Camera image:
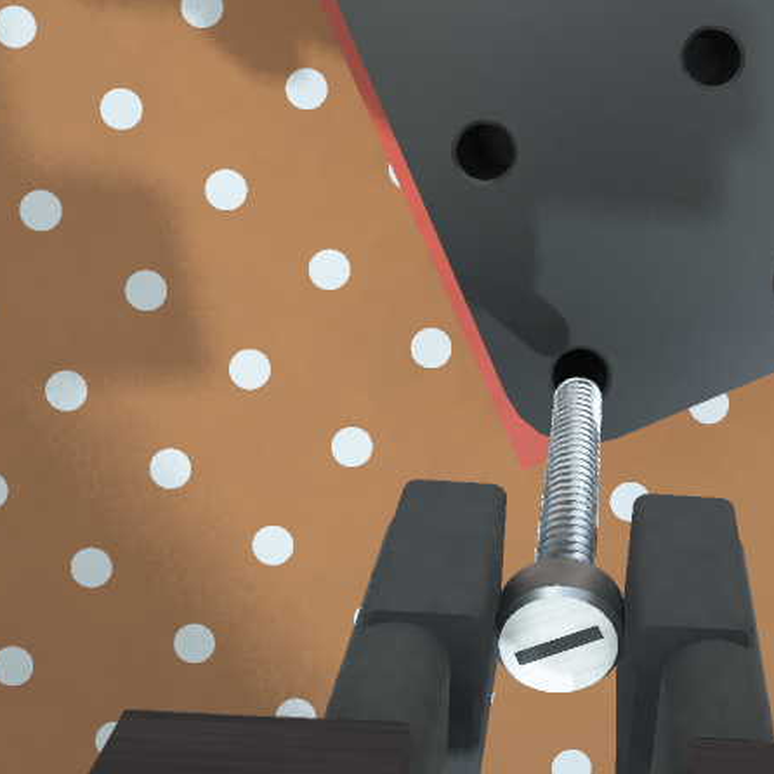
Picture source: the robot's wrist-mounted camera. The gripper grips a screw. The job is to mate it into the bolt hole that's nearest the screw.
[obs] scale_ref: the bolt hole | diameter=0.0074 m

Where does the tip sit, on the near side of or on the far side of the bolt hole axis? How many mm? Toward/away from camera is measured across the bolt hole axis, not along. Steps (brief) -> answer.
Tip at (578,396), bolt hole at (579,377)
Gap along the axis ≈ 8.2 mm
Pushed straight in, it lands at (580,376)
Its miss has a component of 1.2 px to the near side
Scale that way ≈ 7.5 px/mm
Offset = 1.2 / 7.5 = 0.2 mm
Answer: near side, 0.2 mm
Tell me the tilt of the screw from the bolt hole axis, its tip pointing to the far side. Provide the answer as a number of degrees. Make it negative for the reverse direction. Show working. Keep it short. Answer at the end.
If it were straight, the screw would be seen about 18° from end-on
It's seen about 32° from end-on
Its tail end leans 32 - 18 = 14° to the far side, so its tip points to the near side
Answer: -14
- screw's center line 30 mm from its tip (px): (564,573)
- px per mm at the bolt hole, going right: 7.6
